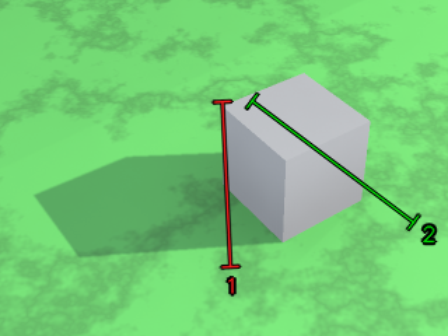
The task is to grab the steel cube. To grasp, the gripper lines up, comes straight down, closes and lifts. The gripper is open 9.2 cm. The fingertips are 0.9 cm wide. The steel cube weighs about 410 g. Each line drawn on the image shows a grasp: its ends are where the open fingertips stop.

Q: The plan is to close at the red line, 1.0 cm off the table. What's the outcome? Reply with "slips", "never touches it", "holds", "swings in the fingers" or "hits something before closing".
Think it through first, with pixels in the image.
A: Open fingertips: [222, 101] and [230, 266]
Way in: clear.
The fingers overlap it by 2.7 cm from their tips.
They meet a corner or a slope.
That's too steep for friction to hold.
Answer: slips
